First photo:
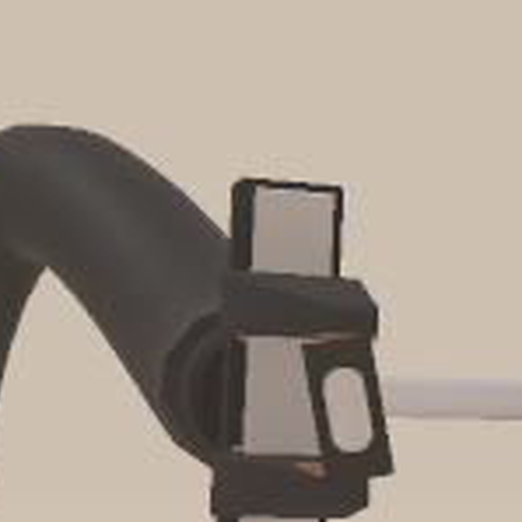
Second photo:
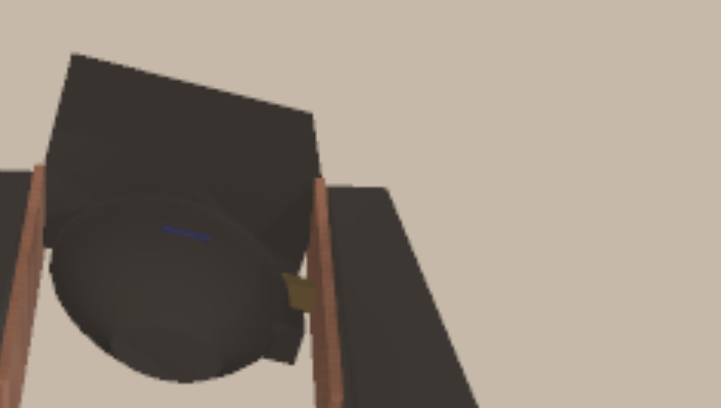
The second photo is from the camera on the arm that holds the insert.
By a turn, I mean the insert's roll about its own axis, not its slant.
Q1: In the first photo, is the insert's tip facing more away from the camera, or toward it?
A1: toward
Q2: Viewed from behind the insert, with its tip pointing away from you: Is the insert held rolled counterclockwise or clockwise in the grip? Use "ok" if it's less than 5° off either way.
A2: clockwise
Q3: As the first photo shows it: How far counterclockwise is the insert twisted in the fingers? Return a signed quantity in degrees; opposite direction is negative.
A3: 12
